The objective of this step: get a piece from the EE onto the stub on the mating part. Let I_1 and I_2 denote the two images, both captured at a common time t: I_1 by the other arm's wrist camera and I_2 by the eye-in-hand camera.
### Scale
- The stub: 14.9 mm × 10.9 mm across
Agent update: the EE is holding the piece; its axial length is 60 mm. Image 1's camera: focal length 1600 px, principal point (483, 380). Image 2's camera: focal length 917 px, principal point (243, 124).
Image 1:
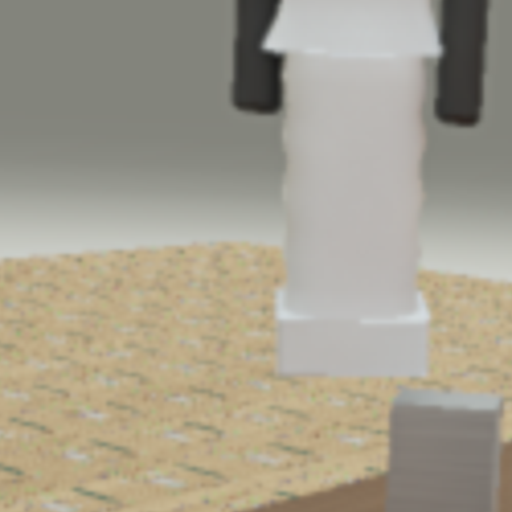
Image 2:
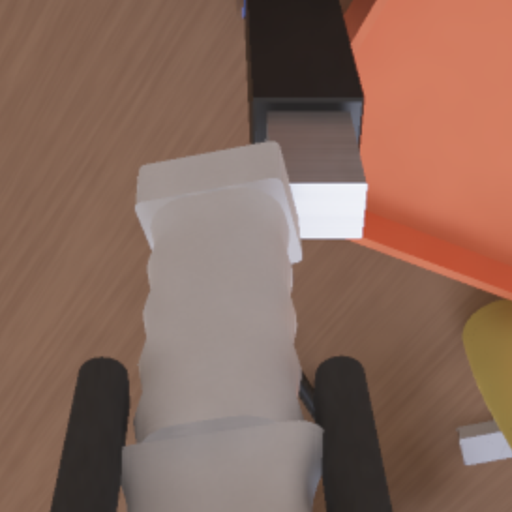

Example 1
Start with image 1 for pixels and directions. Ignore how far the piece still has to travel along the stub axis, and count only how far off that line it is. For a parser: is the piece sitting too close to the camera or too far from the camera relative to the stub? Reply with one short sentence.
It is too far from the camera.

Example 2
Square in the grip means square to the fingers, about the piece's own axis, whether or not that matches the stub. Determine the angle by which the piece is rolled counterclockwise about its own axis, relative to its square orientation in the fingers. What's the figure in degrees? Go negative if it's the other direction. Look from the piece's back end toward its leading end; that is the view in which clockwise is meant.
14

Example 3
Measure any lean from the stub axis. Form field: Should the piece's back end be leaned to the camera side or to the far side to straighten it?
The back end should be leaned 6° to the far side.

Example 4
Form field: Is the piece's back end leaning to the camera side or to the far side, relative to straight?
The back end leans 6° to the camera side.

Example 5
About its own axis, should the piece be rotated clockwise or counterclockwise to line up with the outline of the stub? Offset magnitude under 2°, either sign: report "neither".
Clockwise

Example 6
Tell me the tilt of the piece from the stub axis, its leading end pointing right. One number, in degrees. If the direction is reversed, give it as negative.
1

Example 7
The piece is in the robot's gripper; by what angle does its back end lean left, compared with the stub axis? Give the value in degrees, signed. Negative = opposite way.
1
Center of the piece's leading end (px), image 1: (349, 359)
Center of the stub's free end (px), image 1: (448, 398)
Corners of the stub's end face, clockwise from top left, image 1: (402, 387), (504, 395), (496, 410), (390, 402)
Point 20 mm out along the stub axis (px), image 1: (455, 259)
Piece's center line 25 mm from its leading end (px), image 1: (353, 191)
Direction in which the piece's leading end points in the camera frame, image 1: [-0.04, 0.95, 0.30]
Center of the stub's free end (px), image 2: (317, 211)
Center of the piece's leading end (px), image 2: (220, 194)
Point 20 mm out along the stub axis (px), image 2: (330, 296)
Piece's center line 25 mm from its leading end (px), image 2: (220, 321)
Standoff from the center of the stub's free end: 3.4 mm
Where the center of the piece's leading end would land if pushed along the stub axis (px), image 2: (220, 181)
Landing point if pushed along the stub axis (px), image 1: (348, 382)

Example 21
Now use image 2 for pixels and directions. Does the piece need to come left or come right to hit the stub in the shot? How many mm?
Right, 15.0 mm

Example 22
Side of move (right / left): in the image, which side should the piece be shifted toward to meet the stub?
Right

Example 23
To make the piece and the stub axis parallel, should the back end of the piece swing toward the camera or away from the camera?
Toward

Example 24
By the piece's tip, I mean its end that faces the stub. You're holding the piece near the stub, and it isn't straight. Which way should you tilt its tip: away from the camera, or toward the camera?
away
